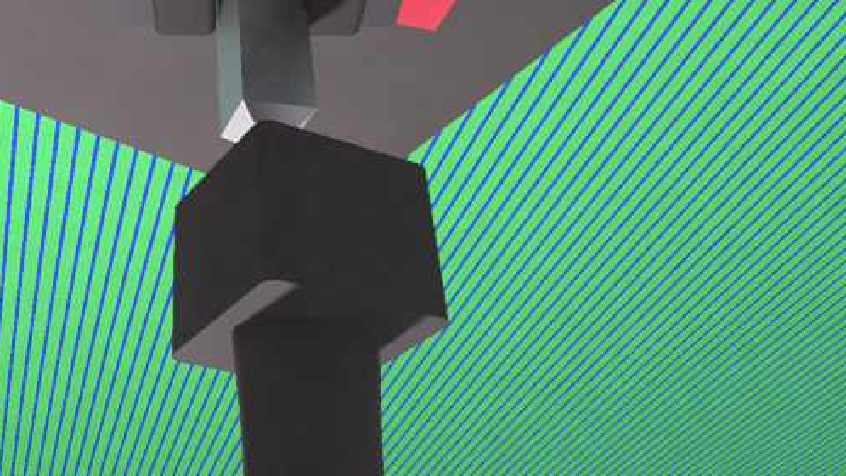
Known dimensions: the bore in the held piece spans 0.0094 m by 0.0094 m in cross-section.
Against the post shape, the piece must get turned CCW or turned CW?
CCW
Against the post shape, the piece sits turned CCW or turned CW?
CW
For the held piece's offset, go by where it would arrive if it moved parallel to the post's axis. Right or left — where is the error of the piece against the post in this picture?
Right
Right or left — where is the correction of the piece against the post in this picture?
Left
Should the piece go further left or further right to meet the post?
left
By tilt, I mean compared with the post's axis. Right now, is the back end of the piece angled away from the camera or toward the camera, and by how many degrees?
Toward the camera, 5.1 degrees
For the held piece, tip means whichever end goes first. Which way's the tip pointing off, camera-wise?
Away from the camera.
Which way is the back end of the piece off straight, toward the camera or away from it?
Toward the camera, by 5.1°.
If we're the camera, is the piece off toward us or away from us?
toward us
